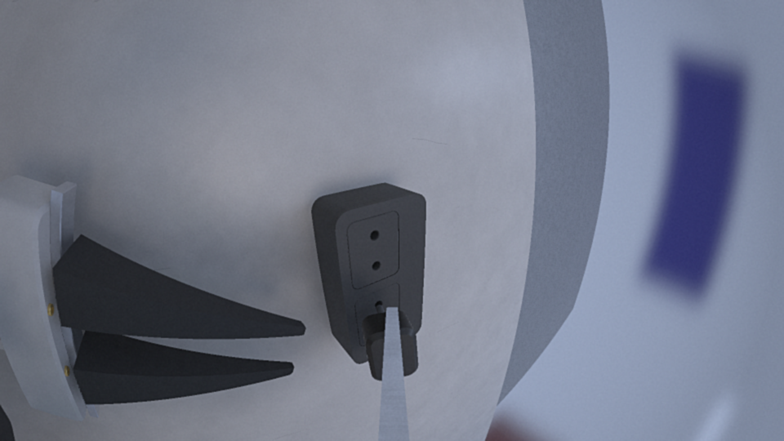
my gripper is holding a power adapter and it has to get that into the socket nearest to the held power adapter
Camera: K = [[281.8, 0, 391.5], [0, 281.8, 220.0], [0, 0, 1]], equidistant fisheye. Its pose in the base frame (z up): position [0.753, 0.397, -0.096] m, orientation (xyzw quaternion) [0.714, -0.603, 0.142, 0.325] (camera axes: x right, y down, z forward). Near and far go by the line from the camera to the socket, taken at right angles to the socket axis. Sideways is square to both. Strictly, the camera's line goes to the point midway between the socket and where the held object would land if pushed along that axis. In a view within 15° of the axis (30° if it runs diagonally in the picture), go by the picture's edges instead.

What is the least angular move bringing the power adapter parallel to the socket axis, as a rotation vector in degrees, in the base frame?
[26, -3, 0]
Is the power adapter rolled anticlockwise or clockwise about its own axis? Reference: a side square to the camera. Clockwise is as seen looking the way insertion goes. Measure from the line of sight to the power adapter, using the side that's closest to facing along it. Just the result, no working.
clockwise
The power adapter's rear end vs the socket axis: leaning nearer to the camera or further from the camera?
nearer
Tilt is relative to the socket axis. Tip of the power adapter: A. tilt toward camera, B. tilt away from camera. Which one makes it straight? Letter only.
A
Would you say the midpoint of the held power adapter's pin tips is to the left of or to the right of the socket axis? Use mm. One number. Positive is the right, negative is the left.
-1.4
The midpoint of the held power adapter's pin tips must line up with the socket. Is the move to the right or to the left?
right
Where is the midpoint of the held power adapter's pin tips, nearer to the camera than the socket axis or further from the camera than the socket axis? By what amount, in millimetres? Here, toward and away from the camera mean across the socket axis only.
1.0 mm nearer
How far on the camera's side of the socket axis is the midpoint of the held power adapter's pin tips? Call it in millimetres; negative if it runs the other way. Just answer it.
+1.0
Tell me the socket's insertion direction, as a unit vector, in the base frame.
[0.00, 0.00, -1.00]
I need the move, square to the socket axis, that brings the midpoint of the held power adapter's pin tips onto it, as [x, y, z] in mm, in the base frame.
[0.4, -1.7, 0.0]
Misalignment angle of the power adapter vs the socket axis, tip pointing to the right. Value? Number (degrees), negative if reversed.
+14.9
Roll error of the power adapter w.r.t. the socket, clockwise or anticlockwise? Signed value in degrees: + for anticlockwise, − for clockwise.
0.0
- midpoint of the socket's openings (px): [379, 316]
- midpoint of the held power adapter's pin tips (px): [381, 320]
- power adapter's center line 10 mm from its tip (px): [383, 329]
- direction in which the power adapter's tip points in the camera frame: [-0.20, -0.19, 0.96]
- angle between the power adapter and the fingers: 16.4°
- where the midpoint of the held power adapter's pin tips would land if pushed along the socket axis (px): [377, 316]
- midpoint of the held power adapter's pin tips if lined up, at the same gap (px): [383, 319]
